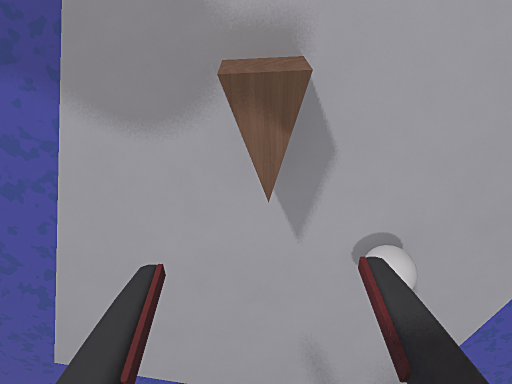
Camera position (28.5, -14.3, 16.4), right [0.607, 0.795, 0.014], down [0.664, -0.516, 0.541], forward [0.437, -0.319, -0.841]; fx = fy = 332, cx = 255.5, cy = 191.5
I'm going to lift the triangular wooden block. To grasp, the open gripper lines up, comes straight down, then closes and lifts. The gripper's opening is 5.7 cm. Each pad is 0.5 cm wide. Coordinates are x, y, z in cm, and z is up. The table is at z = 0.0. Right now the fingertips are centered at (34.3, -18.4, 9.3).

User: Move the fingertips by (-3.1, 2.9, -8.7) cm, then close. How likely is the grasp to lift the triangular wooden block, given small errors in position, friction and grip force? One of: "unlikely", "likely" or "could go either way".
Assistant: could go either way

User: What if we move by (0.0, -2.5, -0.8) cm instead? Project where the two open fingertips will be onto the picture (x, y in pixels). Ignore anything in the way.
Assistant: (117, 285) and (285, 279)

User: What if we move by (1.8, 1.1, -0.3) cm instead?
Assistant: (231, 279) and (413, 272)

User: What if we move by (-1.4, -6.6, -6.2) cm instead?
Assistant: (76, 220) and (190, 216)

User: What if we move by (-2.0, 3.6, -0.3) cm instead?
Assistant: (212, 145) and (449, 136)
